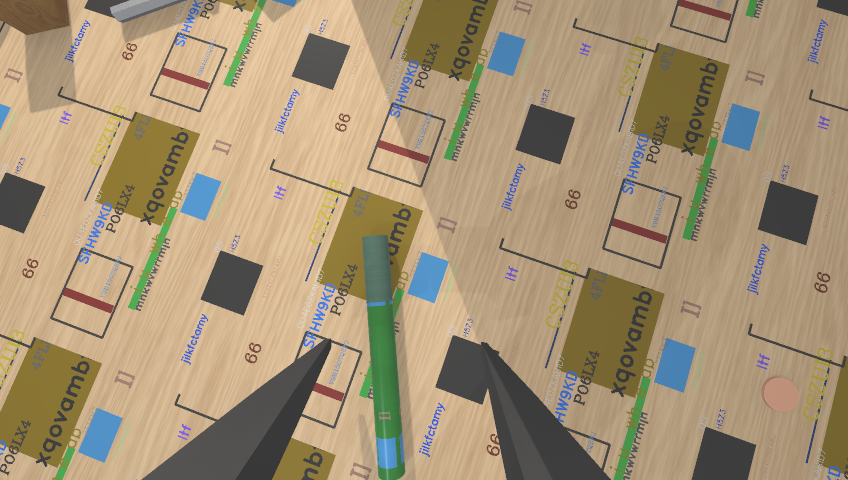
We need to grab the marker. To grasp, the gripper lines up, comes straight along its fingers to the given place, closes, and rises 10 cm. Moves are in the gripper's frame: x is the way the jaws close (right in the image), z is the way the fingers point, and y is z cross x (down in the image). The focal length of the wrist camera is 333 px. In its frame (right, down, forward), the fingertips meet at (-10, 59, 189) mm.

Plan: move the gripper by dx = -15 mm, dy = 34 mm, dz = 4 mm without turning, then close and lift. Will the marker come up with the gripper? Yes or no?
Yes

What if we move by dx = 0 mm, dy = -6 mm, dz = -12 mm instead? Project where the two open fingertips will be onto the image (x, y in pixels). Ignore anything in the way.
(324, 343) and (484, 347)
